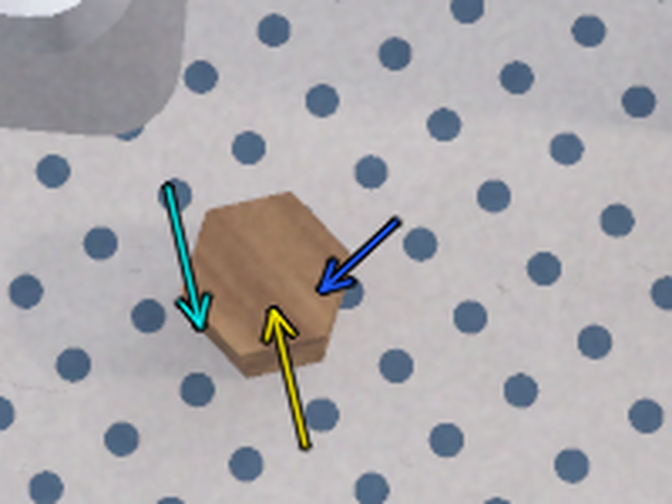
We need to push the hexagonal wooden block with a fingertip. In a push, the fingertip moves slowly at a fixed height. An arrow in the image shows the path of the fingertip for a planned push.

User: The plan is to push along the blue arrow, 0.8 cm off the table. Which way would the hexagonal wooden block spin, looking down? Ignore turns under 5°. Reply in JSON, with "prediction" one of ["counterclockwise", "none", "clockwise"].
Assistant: {"prediction": "clockwise"}
